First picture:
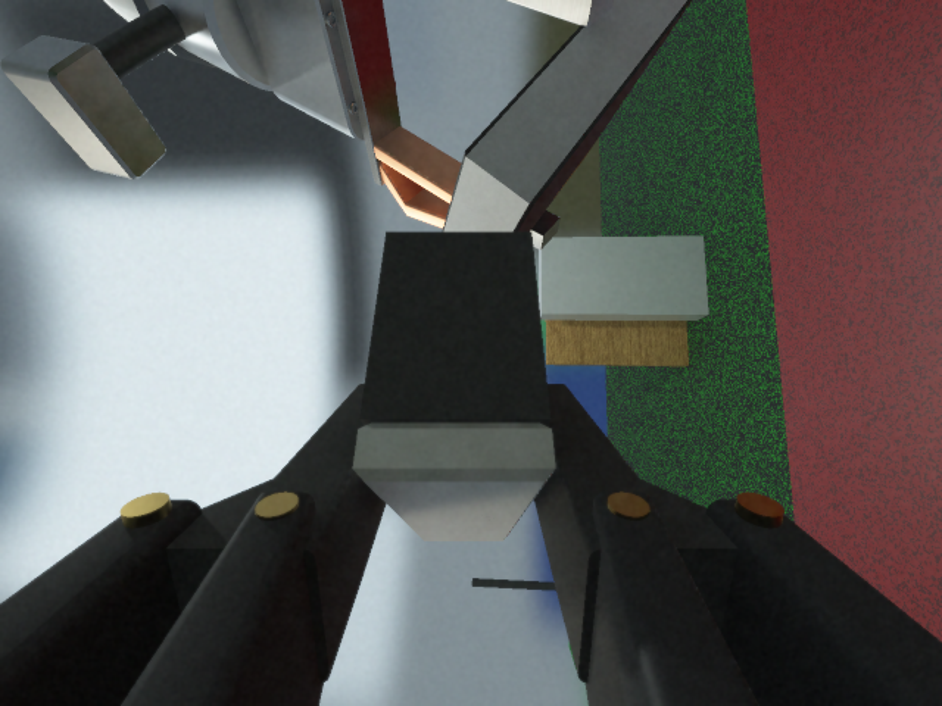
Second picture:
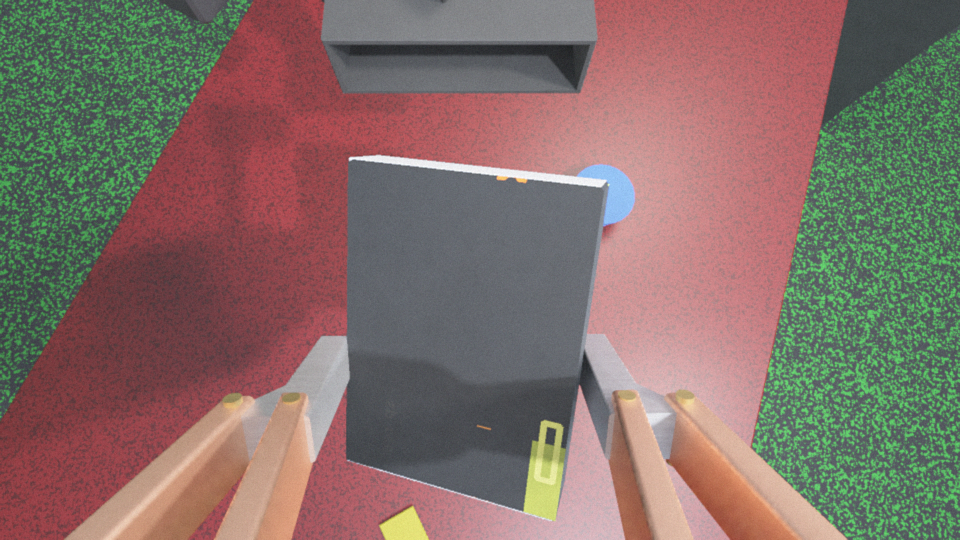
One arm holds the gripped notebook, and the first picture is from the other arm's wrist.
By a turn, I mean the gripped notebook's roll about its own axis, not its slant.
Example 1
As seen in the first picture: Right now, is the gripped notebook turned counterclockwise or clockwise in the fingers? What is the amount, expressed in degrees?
18.3° clockwise

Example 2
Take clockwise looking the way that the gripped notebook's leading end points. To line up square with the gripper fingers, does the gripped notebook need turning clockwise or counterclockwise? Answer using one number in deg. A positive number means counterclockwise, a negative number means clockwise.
-18.3

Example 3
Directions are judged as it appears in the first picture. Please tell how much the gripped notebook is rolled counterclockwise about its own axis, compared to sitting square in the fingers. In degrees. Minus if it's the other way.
-18.3

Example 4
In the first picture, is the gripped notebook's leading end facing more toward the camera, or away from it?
Toward

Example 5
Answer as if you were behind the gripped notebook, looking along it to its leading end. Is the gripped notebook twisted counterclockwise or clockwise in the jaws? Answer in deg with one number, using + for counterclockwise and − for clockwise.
+18.3
